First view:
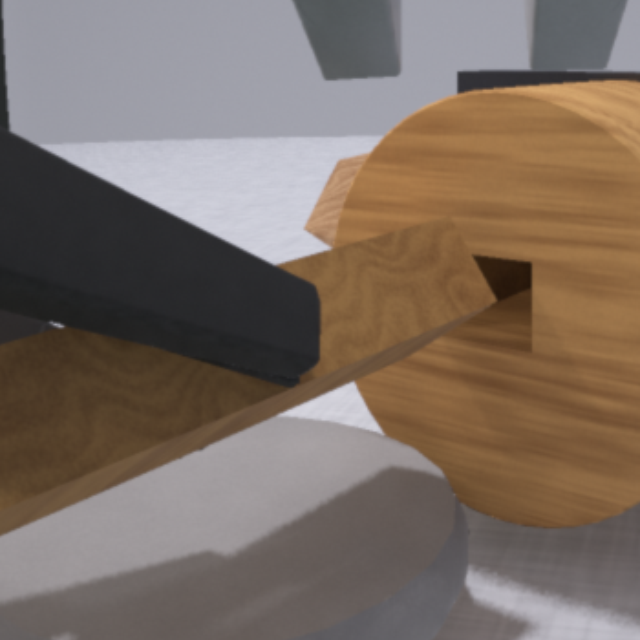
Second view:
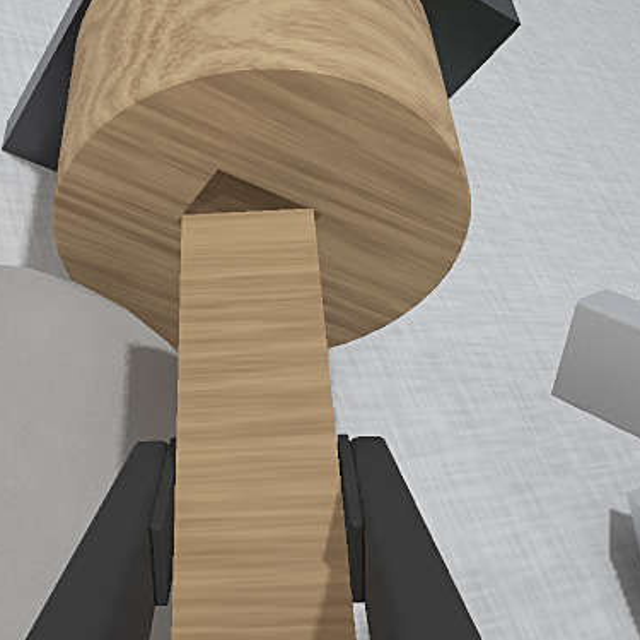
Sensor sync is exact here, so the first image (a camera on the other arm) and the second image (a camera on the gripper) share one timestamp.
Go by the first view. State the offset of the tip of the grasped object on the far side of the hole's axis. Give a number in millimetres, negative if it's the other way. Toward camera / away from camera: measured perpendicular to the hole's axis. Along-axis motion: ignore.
0.8
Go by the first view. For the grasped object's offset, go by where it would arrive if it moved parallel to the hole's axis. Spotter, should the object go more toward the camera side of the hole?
Yes
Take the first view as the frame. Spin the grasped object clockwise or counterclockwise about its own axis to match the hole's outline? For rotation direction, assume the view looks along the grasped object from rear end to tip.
Clockwise
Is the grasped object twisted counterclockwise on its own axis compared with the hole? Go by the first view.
Yes
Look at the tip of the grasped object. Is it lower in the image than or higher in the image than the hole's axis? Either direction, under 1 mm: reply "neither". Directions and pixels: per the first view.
Higher
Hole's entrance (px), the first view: [476, 299]
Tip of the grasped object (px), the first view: [428, 289]
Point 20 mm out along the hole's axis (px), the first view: [409, 327]
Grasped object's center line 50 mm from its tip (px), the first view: [206, 371]
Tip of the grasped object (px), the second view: [249, 243]
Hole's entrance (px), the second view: [248, 218]
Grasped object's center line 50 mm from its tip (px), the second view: [258, 490]
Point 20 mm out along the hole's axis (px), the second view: [251, 298]
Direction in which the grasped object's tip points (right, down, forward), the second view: [-0.02, -0.77, 0.64]
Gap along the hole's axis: 10.9 mm
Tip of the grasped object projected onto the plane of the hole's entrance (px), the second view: [247, 201]
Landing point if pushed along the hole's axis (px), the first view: [463, 276]
